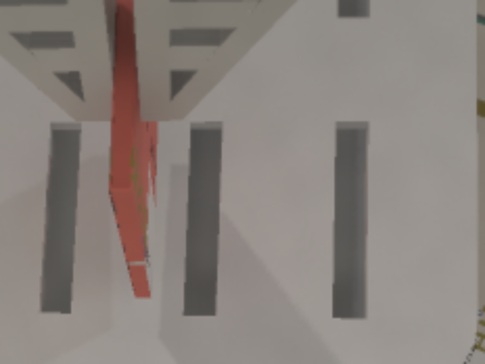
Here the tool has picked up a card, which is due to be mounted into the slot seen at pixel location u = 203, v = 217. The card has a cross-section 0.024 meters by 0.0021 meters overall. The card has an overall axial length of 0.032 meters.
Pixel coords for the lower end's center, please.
(146, 202)

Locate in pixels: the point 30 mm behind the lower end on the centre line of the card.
(126, 71)

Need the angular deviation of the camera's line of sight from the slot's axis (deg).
24 degrees

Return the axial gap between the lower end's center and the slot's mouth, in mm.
4.7 mm

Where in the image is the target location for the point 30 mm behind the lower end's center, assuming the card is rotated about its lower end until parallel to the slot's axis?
(137, 56)

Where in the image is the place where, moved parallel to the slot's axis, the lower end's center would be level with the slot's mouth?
(148, 219)

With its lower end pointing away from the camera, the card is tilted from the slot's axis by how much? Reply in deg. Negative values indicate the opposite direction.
+3

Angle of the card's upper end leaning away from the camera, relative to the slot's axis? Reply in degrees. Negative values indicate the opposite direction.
-3

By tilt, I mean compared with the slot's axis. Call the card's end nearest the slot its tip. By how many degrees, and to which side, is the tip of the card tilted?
2° to the right

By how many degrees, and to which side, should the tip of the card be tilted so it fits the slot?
2° to the left

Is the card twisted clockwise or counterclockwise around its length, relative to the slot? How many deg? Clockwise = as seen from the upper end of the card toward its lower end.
0 degrees

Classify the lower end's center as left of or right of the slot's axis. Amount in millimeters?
left, 7.0 mm

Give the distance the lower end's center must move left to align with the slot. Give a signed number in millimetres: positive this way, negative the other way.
-7.0
